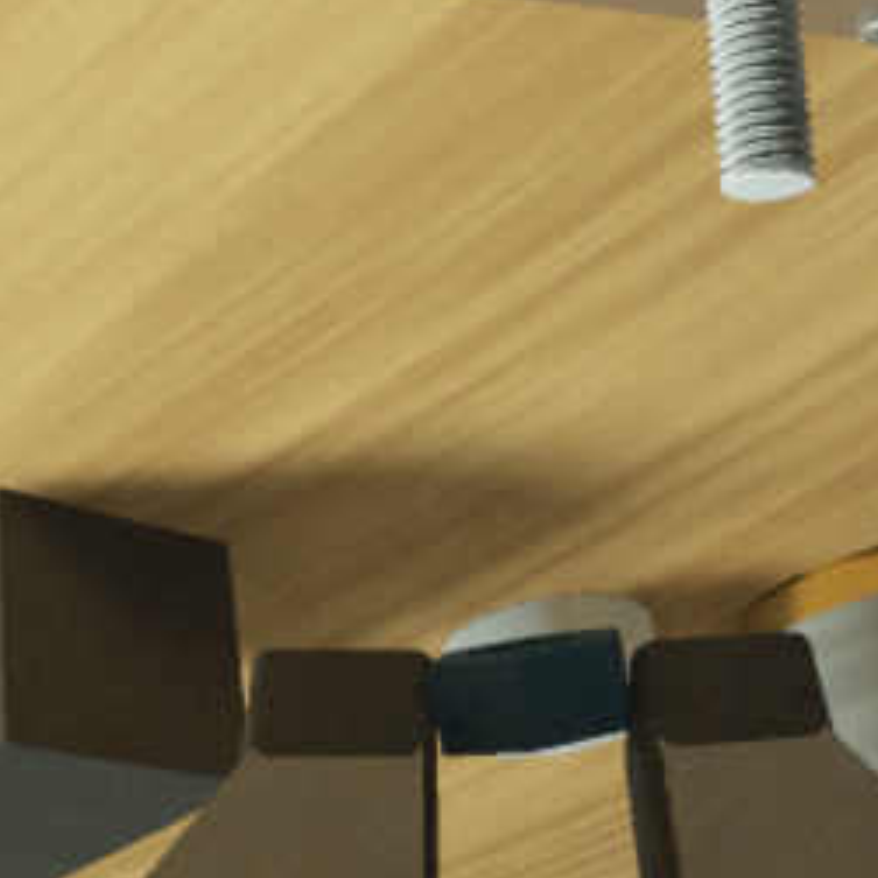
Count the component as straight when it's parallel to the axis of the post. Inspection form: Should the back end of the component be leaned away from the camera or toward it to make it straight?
The back end should be leaned 8° toward the camera.
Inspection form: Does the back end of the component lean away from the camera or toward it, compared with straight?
The back end leans 8° away from the camera.
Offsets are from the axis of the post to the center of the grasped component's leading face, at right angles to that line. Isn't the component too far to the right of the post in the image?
No
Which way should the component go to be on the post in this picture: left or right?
right
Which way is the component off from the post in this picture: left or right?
left
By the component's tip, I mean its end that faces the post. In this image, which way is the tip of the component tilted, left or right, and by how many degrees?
Left, 6 degrees
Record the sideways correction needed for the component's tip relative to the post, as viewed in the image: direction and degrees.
Right, 6°
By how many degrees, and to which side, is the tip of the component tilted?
6° to the left
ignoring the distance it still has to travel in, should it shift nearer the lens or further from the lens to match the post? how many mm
further from the lens, 8.6 mm
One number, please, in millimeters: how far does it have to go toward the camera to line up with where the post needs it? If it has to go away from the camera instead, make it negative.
-8.6 mm
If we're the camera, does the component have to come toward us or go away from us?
away from us
